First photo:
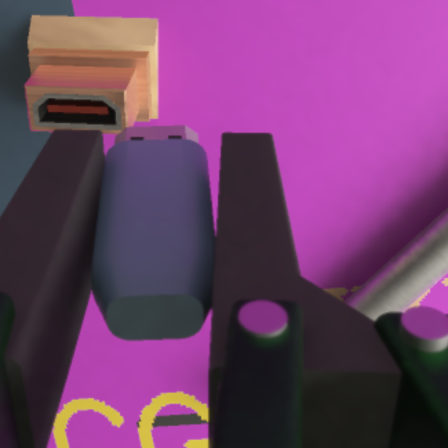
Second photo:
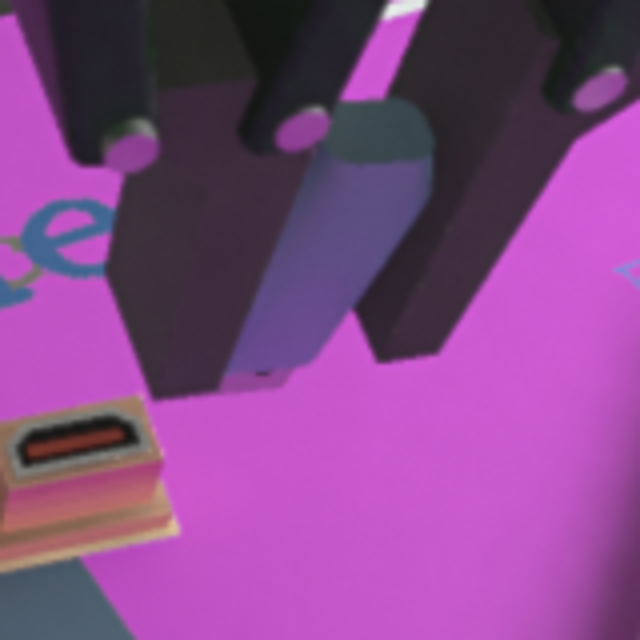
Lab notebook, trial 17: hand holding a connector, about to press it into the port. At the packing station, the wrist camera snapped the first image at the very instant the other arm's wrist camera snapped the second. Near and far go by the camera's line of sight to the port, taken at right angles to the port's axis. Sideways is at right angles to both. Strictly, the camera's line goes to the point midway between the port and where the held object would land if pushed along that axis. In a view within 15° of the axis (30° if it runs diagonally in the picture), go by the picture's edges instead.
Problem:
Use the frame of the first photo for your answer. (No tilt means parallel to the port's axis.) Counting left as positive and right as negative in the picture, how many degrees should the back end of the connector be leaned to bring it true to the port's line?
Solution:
9°
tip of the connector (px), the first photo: (156, 136)
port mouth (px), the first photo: (76, 111)
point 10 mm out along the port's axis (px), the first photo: (61, 137)
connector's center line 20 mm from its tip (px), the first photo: (156, 207)
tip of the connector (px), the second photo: (219, 378)
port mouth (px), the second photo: (76, 439)
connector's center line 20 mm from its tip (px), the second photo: (285, 273)
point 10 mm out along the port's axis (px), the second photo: (86, 390)
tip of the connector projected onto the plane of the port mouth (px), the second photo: (207, 416)
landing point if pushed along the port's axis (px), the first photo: (163, 116)
